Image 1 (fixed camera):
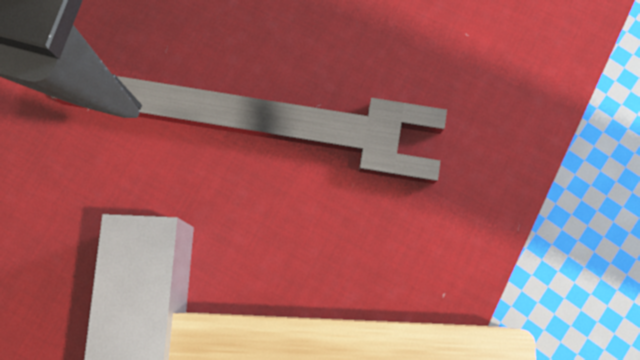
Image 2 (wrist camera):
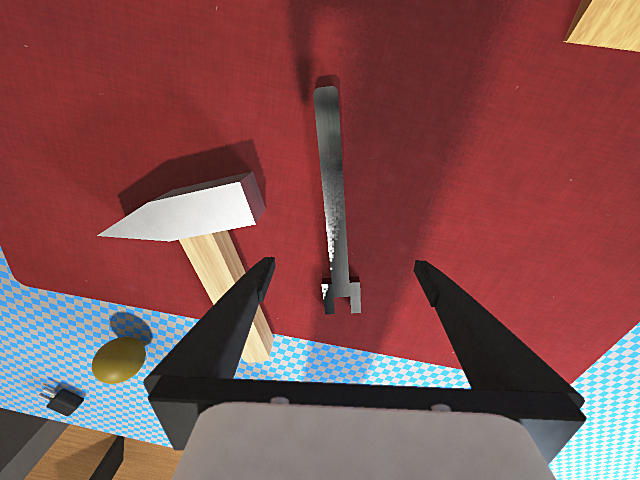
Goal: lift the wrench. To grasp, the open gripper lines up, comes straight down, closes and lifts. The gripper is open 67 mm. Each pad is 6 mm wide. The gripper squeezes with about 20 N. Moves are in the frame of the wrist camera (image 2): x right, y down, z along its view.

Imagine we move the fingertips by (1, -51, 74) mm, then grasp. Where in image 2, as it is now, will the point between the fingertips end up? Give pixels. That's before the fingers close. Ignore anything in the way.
(335, 188)

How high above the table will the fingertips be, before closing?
5 mm

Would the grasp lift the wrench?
Yes.

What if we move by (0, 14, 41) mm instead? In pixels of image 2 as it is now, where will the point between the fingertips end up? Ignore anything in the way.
(337, 279)

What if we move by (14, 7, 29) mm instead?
(363, 271)

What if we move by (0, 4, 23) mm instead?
(340, 266)

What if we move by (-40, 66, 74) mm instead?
(283, 339)

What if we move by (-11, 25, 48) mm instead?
(321, 293)

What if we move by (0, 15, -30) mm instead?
(351, 311)

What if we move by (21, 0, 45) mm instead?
(369, 257)

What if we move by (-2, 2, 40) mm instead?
(334, 260)
